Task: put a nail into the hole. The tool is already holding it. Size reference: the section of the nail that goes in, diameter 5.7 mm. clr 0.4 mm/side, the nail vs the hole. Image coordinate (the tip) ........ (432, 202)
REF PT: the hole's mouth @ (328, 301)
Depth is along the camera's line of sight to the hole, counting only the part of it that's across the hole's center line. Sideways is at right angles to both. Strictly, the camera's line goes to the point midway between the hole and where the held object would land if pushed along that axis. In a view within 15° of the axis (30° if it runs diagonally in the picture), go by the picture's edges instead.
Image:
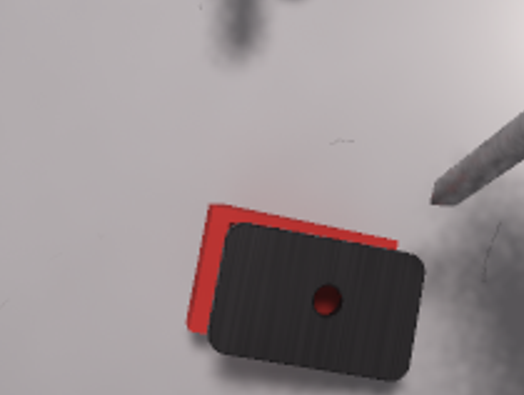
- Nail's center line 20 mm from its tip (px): (474, 172)
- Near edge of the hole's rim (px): (315, 295)
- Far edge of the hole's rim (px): (342, 307)
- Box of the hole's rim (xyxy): [314, 286, 343, 316]
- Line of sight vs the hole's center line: 17 deg
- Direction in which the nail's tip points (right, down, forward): [-0.17, 0.41, 0.90]
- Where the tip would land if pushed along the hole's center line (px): (381, 192)
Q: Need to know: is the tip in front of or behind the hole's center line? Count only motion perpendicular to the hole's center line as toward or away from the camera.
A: Behind
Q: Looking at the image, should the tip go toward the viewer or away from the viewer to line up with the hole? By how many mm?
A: 2 mm toward
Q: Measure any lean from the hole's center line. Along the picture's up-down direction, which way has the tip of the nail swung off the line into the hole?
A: Downward
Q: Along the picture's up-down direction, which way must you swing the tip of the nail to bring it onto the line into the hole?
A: Upward
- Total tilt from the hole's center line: 19 deg
